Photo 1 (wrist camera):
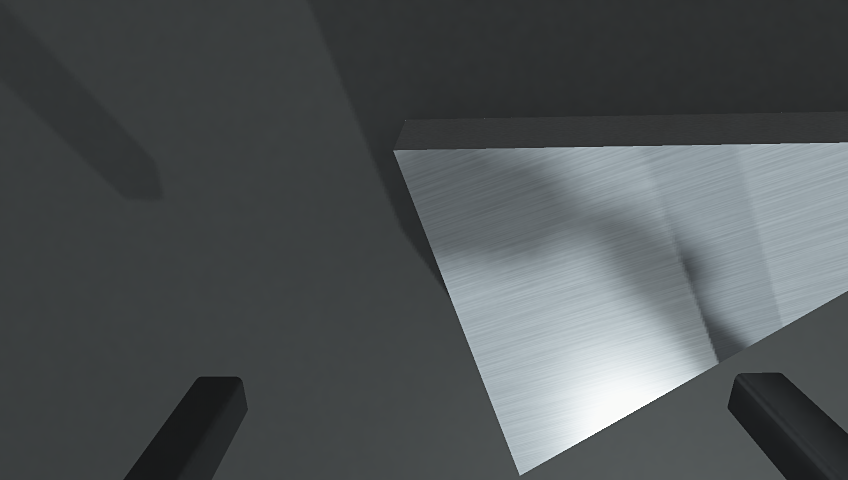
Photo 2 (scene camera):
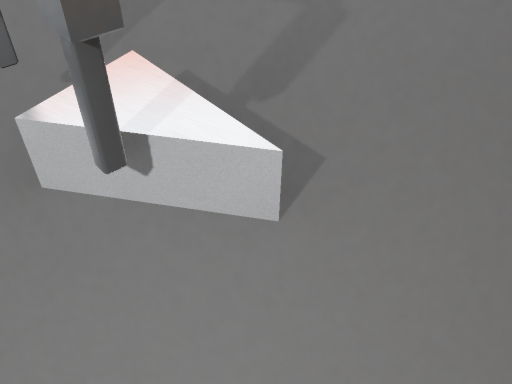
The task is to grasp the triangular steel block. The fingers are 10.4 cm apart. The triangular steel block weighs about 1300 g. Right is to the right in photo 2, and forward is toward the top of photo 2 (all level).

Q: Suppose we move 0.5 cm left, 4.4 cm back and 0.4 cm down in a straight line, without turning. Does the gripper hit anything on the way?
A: No
